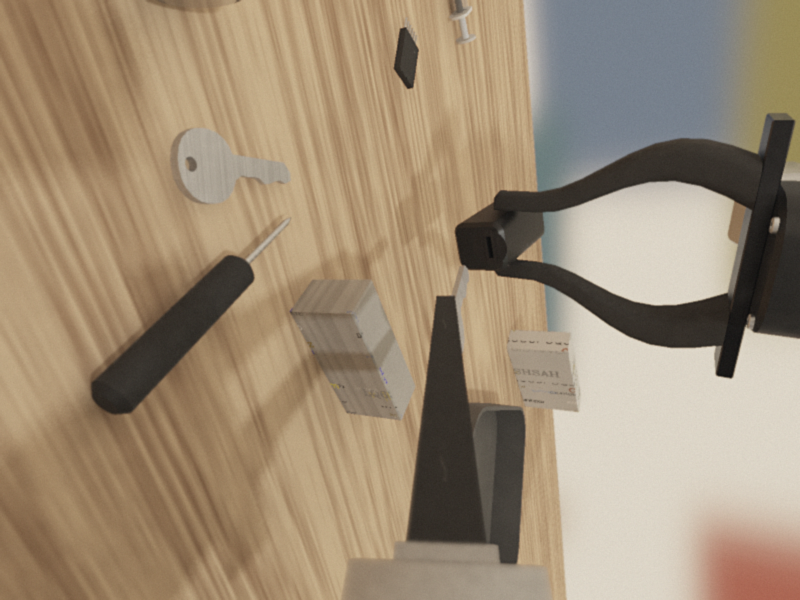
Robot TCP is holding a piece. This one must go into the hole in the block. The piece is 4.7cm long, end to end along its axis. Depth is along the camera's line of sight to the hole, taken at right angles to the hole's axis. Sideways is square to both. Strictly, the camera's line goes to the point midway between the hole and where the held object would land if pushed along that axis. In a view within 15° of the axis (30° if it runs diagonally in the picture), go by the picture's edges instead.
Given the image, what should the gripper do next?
Tilt the piece's back end 18 degrees up in the image and 11 degrees away from the camera, pivoting on its tip. Move the piece 2 mm up in the image and 4 mm toward the camera. Then guide it straight in.
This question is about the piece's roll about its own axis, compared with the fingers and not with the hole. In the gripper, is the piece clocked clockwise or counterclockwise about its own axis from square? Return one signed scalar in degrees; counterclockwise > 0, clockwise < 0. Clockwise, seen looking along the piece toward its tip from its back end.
+14
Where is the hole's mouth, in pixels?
(489, 247)
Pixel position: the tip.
(465, 272)
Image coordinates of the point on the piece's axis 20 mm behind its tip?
(458, 300)
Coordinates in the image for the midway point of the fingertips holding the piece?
(445, 332)
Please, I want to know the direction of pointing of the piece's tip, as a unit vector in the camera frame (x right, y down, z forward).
[0.23, -0.53, 0.81]
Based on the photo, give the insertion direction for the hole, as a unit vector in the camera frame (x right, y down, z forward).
[0.56, -0.41, 0.72]
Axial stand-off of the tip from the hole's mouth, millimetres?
18 mm
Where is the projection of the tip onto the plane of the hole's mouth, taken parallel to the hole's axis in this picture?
(486, 255)
